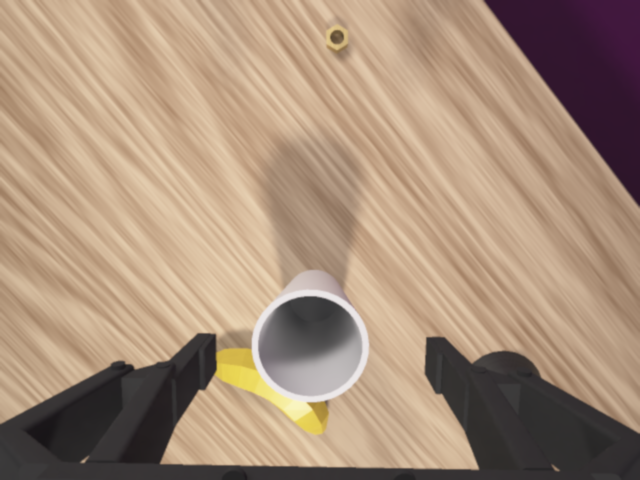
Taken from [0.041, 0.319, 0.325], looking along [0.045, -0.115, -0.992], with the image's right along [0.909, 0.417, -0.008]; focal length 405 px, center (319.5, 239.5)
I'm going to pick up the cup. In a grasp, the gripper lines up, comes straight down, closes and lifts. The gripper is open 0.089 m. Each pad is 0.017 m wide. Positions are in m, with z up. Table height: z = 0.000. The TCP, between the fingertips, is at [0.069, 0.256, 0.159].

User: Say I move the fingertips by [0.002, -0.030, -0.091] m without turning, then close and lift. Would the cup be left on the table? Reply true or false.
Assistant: false

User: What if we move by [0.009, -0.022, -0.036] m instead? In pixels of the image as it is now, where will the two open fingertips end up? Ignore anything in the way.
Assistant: [234, 368] and [404, 370]

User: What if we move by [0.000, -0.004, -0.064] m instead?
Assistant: [242, 313] and [394, 316]

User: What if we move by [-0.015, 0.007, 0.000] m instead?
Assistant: [191, 323] and [401, 326]

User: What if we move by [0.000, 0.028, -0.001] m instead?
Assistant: [242, 293] and [453, 296]
